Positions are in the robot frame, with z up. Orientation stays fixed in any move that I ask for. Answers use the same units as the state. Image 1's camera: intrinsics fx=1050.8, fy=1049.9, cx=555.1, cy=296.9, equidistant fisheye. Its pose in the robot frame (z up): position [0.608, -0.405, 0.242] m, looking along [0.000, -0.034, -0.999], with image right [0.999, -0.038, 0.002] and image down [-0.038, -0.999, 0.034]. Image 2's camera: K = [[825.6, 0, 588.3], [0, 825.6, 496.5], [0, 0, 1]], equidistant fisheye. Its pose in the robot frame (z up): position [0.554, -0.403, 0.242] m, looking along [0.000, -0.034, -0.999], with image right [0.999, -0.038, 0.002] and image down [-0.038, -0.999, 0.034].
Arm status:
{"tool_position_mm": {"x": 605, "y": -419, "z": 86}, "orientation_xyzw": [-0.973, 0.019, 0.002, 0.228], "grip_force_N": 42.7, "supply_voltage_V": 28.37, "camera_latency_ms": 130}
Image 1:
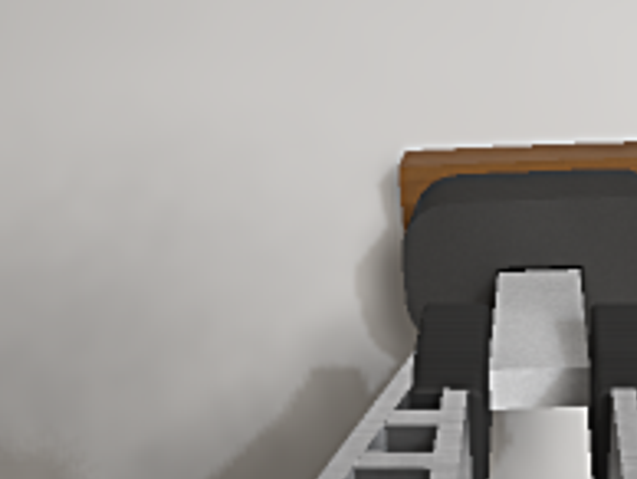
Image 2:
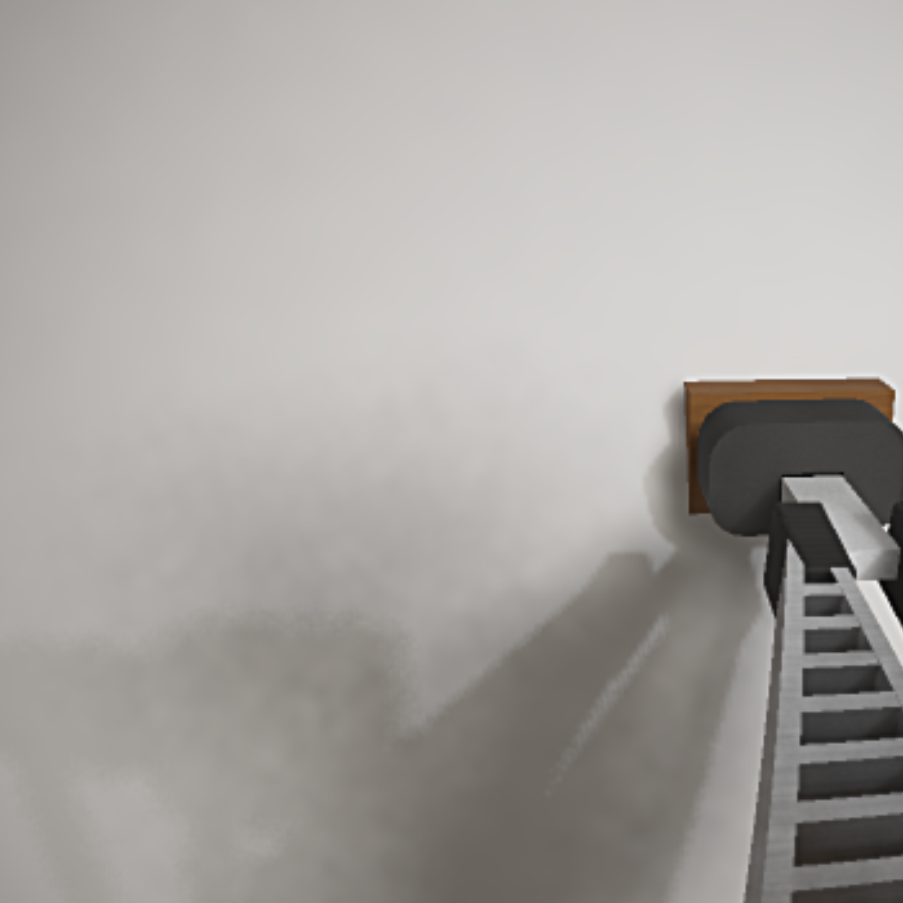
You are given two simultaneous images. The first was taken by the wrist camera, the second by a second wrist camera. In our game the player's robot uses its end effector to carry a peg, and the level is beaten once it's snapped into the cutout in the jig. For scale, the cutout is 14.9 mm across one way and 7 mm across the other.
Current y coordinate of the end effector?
-419

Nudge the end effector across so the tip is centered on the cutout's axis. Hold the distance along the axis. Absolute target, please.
{"x": 605, "y": -419, "z": 86}
